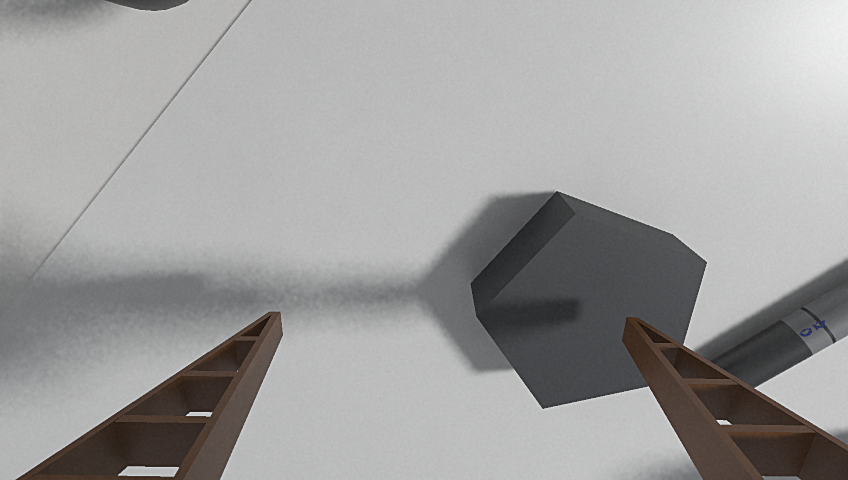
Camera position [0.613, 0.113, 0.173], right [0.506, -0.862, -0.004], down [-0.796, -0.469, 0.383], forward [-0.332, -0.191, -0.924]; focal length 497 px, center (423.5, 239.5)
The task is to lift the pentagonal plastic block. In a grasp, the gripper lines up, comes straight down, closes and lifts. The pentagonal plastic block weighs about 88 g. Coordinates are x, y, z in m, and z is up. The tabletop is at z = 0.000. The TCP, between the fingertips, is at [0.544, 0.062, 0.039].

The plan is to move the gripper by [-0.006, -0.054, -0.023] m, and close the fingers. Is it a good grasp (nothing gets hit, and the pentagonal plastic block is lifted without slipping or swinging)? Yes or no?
Yes

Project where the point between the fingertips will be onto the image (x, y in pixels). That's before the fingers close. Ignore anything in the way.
[562, 366]

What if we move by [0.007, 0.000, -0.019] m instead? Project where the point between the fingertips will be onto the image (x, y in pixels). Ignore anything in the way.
[461, 280]

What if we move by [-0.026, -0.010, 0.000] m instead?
[438, 397]

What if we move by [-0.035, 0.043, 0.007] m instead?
[275, 361]
